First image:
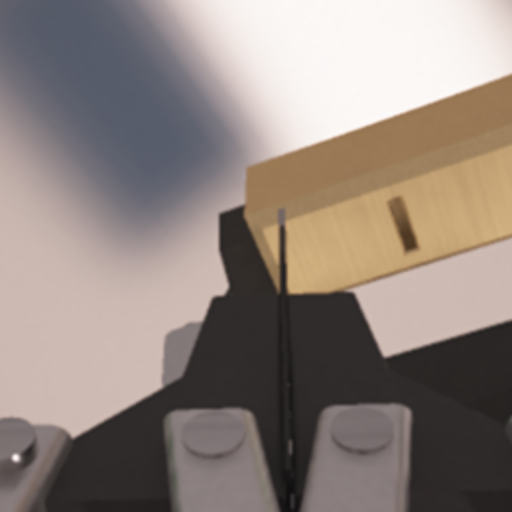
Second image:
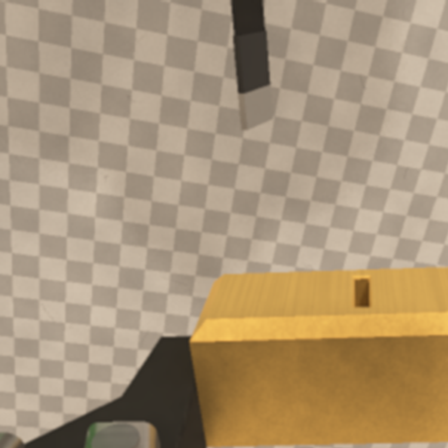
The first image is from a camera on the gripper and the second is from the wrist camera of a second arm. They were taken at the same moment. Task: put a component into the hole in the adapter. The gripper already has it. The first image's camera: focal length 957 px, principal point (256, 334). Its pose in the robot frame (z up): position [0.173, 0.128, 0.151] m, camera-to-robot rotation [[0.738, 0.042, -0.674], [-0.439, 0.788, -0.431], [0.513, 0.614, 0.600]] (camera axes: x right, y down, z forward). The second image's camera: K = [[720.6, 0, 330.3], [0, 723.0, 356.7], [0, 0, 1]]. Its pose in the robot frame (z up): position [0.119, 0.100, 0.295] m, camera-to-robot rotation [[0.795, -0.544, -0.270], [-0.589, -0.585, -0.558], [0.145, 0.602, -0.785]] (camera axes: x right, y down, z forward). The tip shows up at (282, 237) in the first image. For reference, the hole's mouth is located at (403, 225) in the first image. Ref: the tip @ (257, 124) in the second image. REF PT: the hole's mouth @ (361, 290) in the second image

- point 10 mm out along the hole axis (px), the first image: (413, 267)
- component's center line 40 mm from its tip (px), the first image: (288, 488)
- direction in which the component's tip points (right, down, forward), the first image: [0.01, -0.55, 0.83]
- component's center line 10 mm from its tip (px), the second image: (250, 33)
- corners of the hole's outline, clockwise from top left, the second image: (354, 276), (368, 276), (369, 305), (354, 306)
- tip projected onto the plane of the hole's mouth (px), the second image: (269, 251)
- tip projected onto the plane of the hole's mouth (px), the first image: (280, 171)

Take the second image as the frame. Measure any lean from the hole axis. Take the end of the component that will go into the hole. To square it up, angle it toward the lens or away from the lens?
Away from the lens

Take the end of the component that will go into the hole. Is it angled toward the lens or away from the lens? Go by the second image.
Toward the lens

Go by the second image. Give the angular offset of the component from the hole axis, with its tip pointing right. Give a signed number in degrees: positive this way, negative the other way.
-1

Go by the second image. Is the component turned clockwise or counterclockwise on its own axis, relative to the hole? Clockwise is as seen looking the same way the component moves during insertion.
clockwise

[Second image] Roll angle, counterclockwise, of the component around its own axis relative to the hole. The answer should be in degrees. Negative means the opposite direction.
-19

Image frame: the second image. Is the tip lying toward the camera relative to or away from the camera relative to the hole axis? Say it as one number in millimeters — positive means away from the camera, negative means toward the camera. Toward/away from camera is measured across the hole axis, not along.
13.7

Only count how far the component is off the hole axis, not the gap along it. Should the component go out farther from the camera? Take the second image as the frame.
No

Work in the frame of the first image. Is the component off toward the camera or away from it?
toward

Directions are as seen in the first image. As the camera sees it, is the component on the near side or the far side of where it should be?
the near side
